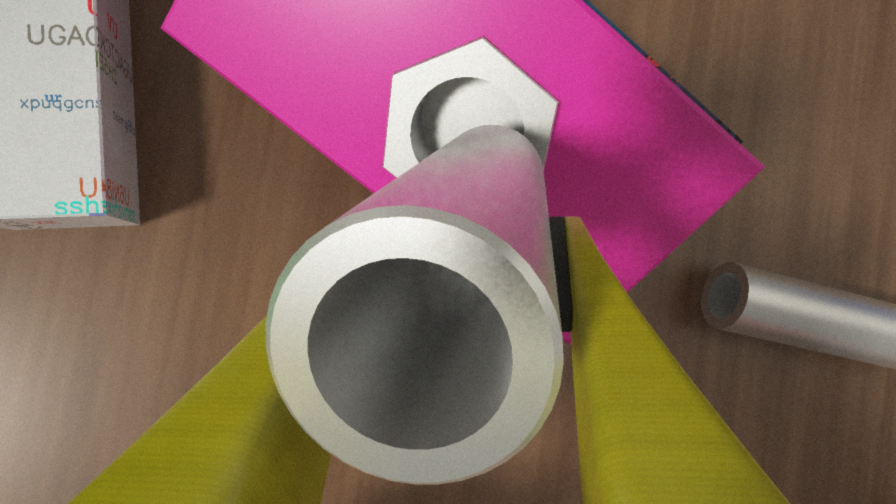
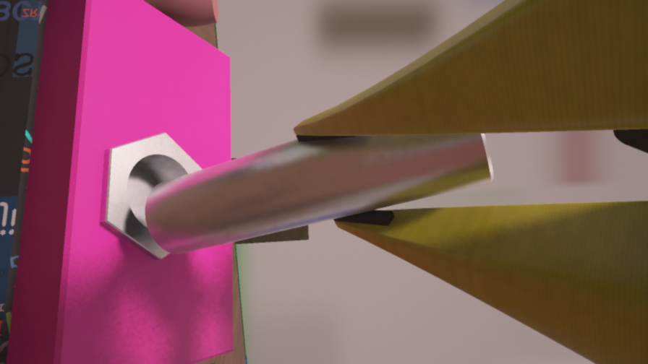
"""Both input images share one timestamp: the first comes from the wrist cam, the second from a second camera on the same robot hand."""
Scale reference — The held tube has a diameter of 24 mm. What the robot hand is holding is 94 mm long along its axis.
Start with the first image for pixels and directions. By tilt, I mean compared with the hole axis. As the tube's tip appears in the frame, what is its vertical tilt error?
Tip tilted down
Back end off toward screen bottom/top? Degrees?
Toward screen top, 8°
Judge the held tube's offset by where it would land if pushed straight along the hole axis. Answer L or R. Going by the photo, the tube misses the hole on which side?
R
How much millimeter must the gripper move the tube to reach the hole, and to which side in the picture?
6 mm to the left
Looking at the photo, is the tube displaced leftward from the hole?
No
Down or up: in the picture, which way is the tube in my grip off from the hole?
down
